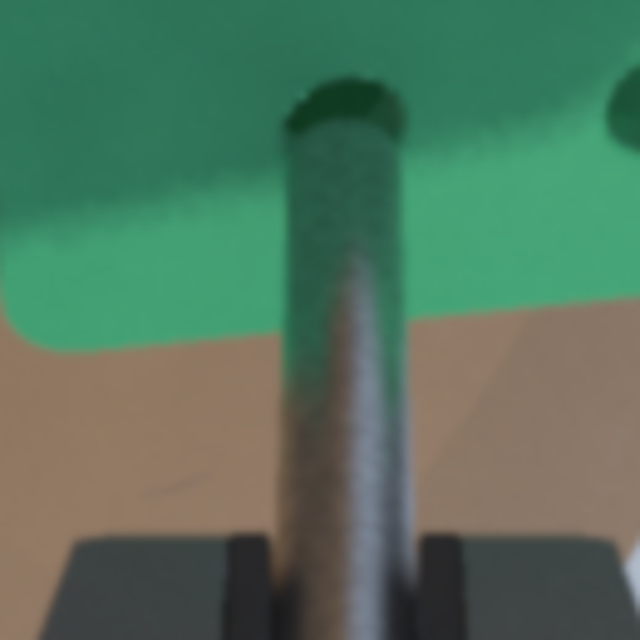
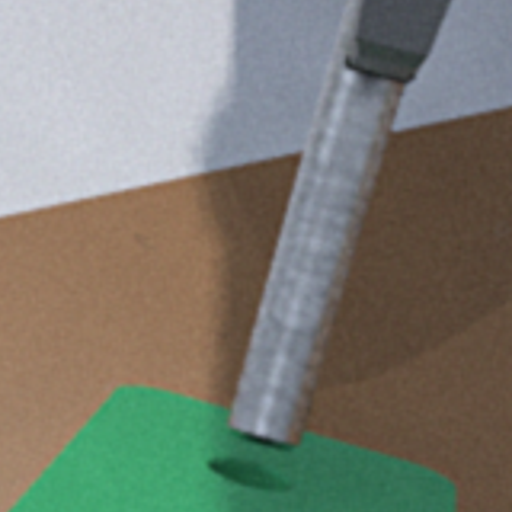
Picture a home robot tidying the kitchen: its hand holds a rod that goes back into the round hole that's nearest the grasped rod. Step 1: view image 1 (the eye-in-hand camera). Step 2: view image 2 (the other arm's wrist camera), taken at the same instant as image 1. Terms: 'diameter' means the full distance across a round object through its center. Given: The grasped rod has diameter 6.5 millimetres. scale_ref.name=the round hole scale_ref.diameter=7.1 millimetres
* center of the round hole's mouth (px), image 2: (249, 474)
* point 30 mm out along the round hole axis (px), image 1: (495, 501)
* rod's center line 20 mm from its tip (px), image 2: (325, 216)
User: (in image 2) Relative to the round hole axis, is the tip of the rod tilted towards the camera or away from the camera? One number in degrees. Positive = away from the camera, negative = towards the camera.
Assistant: -14
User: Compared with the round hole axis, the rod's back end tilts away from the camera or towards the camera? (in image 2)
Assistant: away
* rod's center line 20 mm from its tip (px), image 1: (344, 403)
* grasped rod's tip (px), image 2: (260, 444)
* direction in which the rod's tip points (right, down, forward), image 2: [-0.26, 0.96, 0.11]
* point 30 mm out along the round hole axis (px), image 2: (352, 129)
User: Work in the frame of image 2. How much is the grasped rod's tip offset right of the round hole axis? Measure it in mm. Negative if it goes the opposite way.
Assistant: 0.2
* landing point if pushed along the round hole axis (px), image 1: (333, 130)
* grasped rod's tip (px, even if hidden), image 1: (344, 157)
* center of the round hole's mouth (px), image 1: (344, 131)
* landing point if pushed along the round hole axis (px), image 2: (252, 472)
